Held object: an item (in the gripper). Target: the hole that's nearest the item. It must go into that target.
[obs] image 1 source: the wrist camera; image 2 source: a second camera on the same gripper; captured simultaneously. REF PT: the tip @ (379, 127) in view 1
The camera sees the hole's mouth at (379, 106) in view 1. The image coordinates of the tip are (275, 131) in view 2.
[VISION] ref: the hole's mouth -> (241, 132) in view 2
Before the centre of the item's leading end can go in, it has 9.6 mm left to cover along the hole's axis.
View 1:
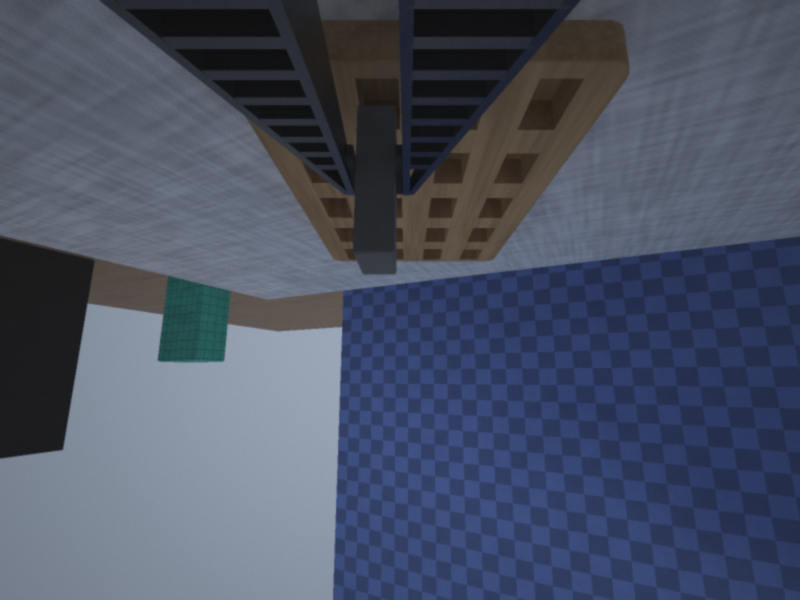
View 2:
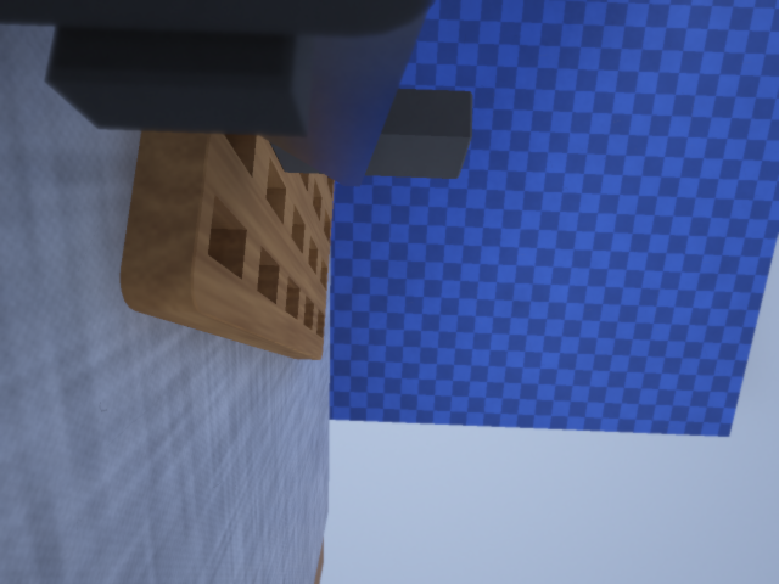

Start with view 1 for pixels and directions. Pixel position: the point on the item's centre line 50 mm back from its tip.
(376, 259)
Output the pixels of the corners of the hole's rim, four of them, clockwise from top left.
(354, 78), (399, 78), (400, 129), (363, 129)
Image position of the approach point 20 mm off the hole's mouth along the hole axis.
(378, 155)
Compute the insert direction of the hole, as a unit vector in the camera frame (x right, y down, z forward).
[0.00, -0.98, 0.19]
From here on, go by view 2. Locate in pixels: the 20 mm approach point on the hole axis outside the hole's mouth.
(313, 134)
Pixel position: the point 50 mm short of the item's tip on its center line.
(458, 138)
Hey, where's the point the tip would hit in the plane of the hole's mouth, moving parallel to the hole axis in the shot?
(240, 130)
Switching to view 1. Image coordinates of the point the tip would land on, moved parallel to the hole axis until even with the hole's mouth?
(379, 104)
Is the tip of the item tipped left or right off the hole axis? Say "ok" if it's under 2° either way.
ok
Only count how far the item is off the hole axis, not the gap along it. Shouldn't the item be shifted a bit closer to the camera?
No
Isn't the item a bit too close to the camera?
Yes
